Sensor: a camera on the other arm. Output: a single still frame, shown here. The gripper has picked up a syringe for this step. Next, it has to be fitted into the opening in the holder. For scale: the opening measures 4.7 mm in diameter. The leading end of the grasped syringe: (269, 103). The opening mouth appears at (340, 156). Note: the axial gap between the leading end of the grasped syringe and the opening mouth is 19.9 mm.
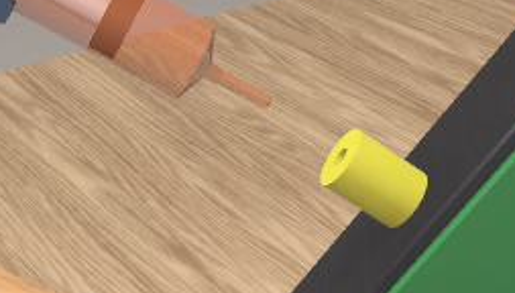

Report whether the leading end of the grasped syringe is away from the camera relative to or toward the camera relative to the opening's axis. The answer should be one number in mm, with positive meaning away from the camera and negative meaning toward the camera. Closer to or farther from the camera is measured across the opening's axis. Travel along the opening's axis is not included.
4.3
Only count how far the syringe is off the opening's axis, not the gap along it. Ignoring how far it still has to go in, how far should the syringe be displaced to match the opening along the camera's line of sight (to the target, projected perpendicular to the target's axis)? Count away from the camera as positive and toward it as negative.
-4.3 mm
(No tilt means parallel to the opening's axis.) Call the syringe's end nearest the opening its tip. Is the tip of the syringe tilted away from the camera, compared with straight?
No
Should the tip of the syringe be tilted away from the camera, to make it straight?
Yes
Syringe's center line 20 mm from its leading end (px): (191, 60)
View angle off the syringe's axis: 84°
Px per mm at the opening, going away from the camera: 1.4
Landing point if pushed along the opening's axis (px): (338, 148)
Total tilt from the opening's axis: 10°
